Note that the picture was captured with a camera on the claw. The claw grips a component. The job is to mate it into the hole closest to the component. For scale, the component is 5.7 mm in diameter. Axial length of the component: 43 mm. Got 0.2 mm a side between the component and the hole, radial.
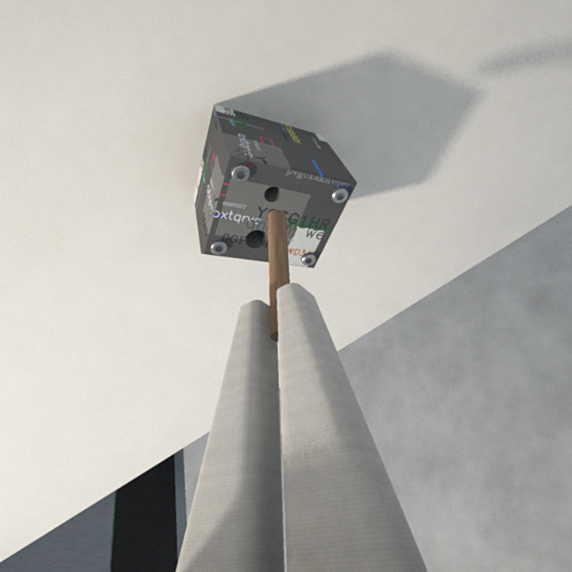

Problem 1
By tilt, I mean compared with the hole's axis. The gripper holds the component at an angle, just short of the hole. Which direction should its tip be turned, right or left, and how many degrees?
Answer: Left, 13.2 degrees

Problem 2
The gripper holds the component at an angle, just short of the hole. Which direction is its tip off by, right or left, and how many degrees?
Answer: Right, 13.2 degrees

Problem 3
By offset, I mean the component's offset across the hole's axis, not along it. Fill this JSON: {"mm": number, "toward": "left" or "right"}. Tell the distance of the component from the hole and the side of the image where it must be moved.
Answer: {"mm": 1.4, "toward": "right"}

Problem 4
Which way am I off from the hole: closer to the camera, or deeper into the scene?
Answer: Closer to the camera.

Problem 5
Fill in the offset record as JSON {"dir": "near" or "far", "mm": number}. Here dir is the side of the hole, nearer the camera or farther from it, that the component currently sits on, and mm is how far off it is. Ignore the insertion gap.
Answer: {"dir": "near", "mm": 3.5}

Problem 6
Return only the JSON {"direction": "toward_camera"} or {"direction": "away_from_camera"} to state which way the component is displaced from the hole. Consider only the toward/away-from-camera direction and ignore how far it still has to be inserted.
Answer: {"direction": "toward_camera"}

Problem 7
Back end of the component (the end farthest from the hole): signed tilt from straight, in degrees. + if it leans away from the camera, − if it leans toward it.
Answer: 5.1°
